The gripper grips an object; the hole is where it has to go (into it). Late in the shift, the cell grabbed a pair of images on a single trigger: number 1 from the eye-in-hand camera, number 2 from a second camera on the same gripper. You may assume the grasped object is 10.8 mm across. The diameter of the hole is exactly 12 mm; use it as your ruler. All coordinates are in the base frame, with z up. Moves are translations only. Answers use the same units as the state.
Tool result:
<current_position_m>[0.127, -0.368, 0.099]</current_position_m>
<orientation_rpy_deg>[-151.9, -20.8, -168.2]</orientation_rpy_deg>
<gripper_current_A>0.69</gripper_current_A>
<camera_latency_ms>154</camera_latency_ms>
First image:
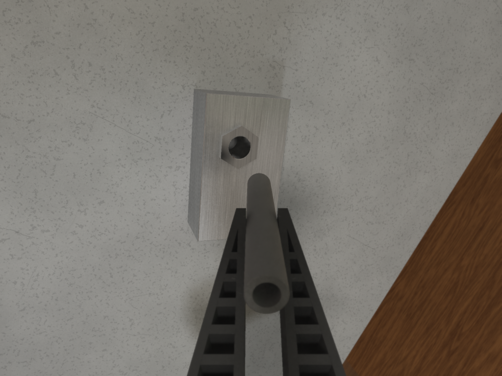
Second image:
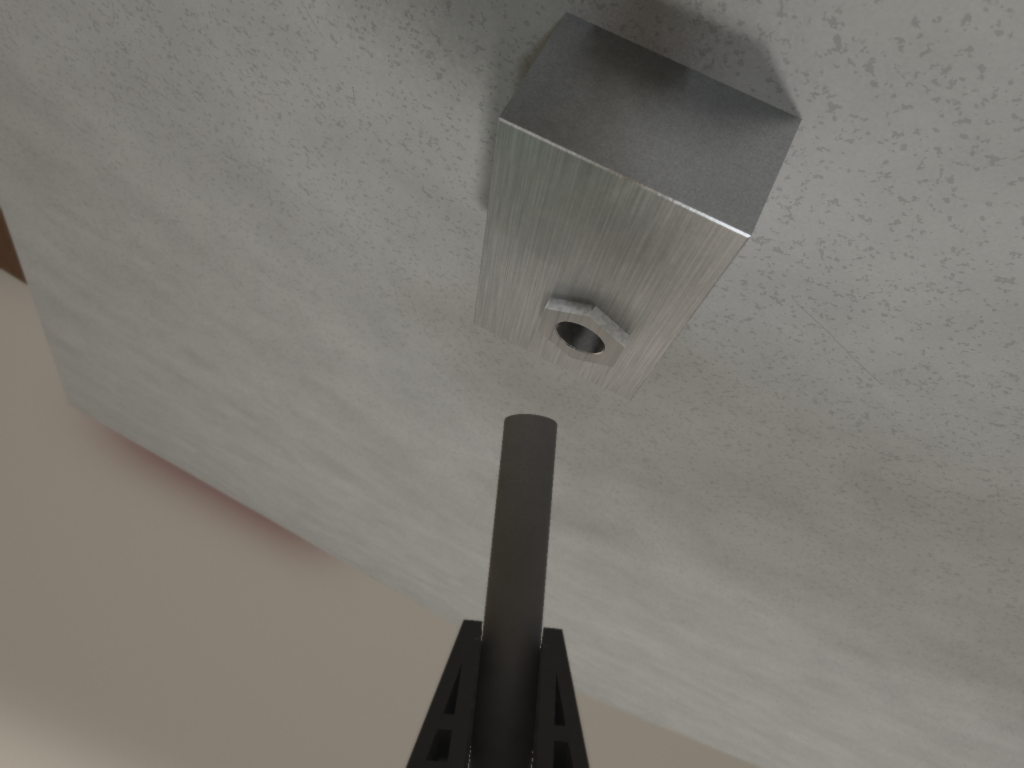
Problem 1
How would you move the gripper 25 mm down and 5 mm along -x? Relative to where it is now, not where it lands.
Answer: [-0.005, 0.000, -0.025]
